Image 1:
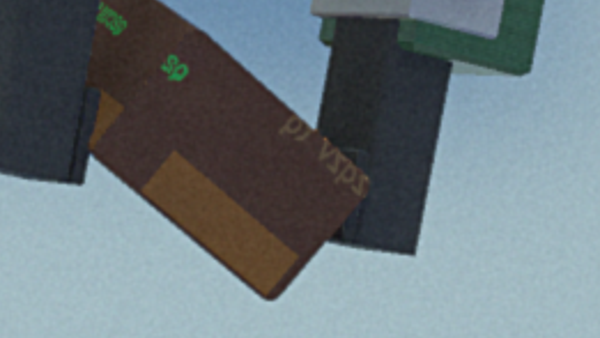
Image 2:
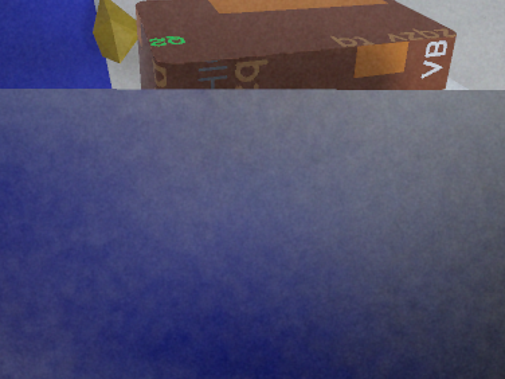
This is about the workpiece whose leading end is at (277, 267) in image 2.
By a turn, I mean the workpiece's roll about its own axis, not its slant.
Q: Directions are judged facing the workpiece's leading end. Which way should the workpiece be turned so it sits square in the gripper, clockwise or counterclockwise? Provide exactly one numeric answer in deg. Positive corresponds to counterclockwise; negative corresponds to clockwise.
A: 24

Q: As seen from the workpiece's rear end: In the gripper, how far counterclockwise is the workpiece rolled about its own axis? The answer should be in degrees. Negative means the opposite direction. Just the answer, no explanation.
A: 24

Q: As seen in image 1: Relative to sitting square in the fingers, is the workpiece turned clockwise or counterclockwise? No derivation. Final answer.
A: Clockwise
